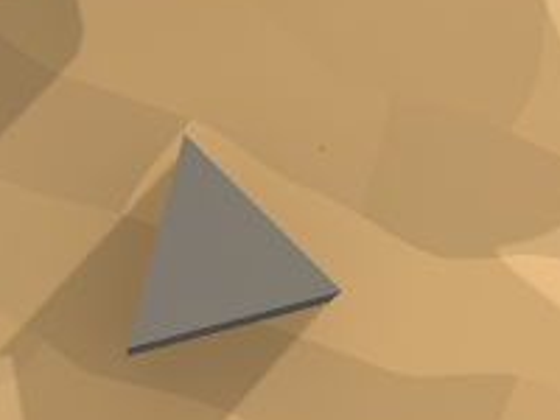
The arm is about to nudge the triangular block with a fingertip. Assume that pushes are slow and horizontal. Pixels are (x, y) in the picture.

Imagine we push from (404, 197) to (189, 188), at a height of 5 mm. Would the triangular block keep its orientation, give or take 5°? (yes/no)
no
